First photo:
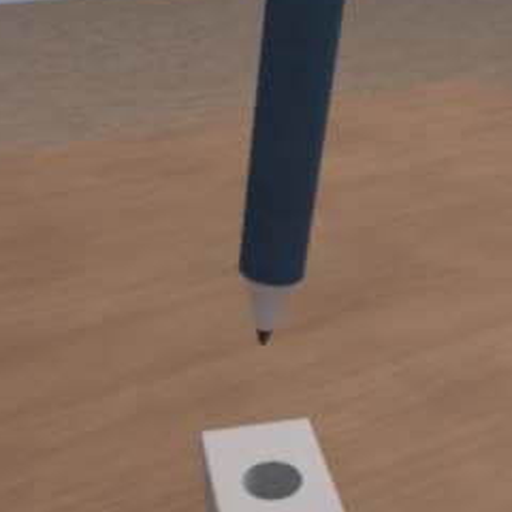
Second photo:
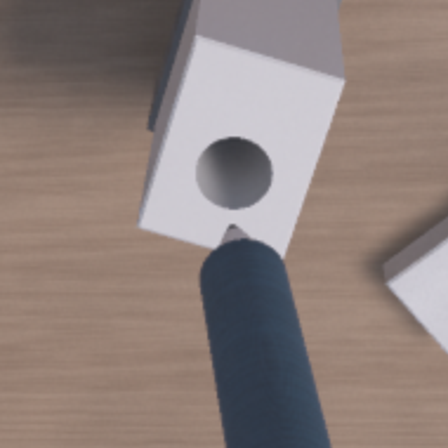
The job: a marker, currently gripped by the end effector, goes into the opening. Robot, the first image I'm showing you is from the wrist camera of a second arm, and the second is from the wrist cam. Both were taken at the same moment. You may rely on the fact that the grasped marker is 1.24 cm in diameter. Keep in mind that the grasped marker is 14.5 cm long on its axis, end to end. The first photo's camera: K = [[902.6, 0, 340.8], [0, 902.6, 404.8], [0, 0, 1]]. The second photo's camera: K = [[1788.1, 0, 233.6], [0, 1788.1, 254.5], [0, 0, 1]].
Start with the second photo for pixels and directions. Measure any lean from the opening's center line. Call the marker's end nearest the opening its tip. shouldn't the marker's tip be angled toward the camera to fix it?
no

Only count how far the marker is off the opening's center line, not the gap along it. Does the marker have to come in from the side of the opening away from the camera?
No

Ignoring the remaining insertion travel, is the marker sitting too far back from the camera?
No.

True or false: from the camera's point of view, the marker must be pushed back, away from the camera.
True

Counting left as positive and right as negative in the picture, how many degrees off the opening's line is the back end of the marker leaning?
-7°

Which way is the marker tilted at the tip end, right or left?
Left

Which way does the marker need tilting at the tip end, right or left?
Right
